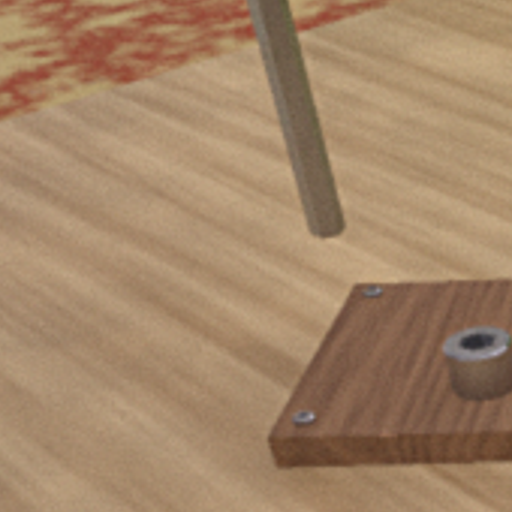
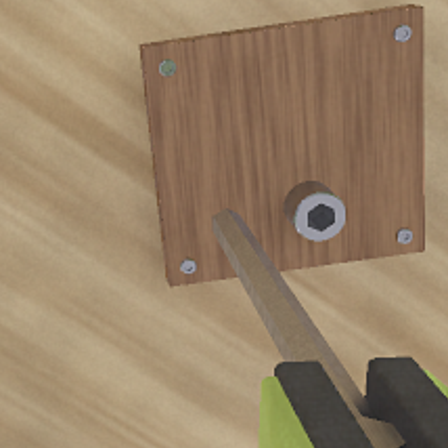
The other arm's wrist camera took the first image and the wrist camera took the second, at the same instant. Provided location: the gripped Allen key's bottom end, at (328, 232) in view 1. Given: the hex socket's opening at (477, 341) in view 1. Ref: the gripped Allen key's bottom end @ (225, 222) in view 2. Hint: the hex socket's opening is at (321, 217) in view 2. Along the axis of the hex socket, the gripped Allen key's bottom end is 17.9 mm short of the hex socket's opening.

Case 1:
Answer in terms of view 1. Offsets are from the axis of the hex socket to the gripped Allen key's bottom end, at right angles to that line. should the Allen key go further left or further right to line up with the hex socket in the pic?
further right

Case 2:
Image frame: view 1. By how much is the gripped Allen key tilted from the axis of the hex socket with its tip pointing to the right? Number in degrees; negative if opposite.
0

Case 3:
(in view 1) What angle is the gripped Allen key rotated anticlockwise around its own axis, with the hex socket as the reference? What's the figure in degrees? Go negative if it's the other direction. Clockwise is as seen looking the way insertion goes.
-6

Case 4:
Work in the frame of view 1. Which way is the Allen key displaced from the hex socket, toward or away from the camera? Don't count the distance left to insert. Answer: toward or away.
away

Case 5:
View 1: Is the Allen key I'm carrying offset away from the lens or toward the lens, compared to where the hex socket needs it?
It's offset away from the lens.
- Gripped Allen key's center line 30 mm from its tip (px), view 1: (285, 67)
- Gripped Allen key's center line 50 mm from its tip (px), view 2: (301, 345)
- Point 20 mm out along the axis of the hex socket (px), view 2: (353, 251)
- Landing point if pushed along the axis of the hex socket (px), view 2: (208, 194)
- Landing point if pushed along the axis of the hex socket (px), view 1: (351, 320)
